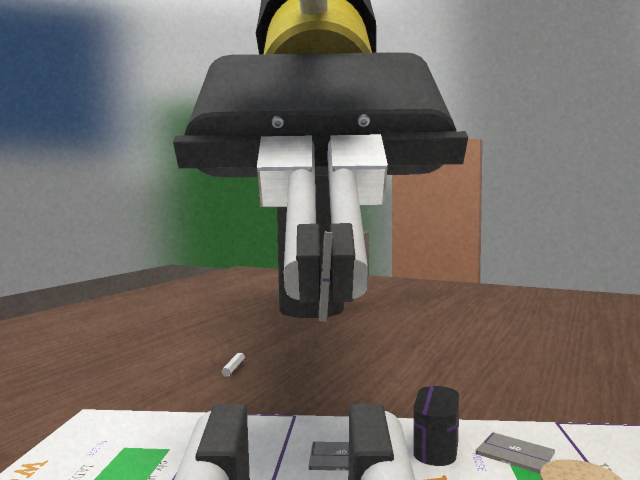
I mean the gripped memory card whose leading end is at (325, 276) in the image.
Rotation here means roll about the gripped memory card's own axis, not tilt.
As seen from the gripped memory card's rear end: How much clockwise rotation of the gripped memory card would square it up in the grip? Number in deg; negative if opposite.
5
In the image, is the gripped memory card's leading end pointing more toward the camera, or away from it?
Toward
